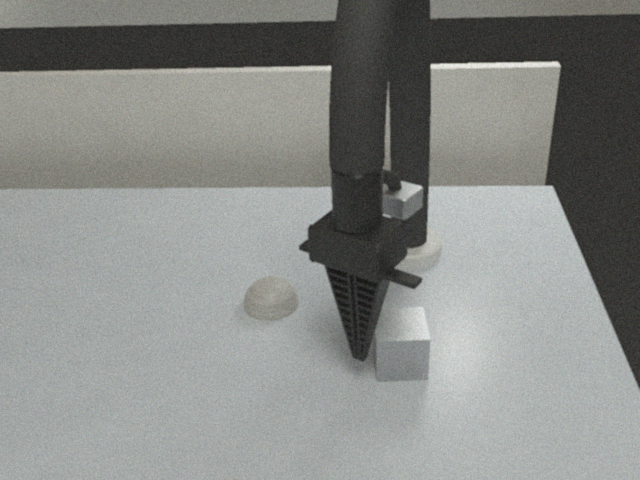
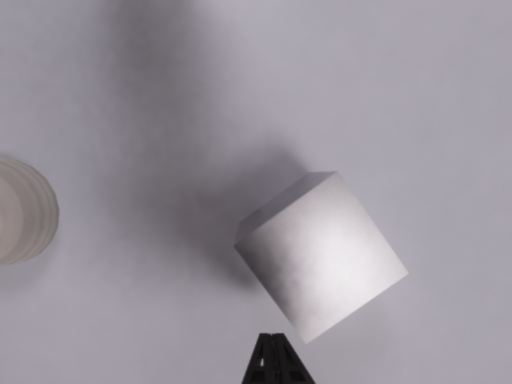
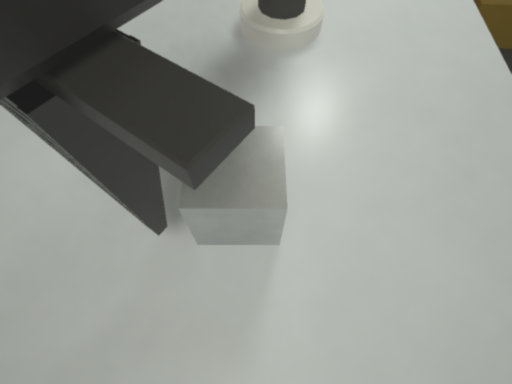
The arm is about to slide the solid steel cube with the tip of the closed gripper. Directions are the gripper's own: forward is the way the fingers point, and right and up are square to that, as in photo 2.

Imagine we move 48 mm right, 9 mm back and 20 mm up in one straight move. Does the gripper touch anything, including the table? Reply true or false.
true
